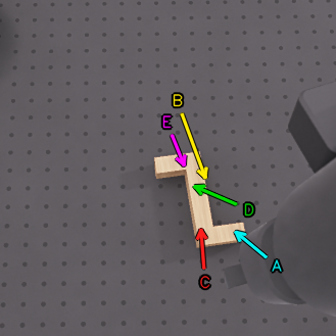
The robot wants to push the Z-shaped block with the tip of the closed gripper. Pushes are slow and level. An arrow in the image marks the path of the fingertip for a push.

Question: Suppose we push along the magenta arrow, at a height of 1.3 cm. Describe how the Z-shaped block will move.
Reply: It slides along with almost no turn.
